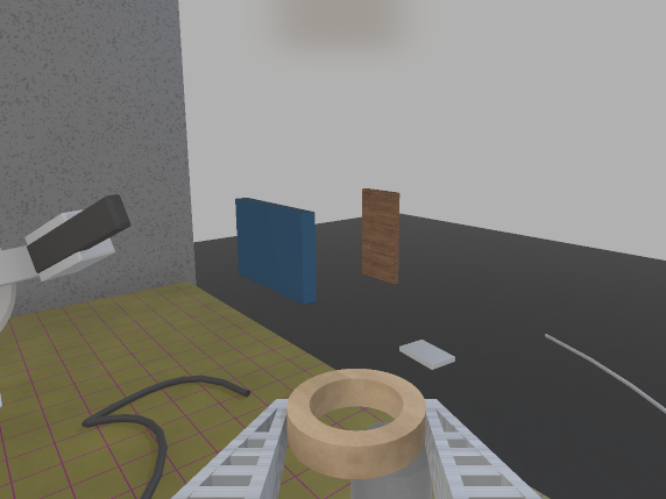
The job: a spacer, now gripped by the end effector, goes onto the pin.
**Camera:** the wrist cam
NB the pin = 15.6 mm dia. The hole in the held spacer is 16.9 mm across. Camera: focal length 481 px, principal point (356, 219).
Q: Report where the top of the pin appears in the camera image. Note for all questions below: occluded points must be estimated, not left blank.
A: (391, 440)

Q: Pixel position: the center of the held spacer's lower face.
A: (356, 432)

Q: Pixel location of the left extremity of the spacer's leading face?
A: (288, 430)

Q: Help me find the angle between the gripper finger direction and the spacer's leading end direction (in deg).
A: 90°

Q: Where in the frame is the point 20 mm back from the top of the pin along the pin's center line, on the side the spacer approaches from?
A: (393, 342)

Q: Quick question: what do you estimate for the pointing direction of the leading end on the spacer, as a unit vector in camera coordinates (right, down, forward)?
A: [0.00, 0.98, 0.18]

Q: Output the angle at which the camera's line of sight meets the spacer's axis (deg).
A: 56°

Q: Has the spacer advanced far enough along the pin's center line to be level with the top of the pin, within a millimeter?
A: no

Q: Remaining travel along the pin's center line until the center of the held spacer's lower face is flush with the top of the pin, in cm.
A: 0.42 cm

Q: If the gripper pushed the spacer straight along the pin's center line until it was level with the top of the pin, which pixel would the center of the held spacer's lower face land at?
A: (356, 452)

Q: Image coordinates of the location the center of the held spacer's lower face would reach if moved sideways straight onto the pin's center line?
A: (392, 421)

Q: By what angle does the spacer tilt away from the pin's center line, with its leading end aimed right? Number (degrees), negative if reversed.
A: 0

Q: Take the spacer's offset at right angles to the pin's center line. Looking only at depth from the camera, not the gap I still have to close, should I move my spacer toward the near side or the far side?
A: Toward the far side.

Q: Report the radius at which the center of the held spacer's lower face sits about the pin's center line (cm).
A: 0.76 cm
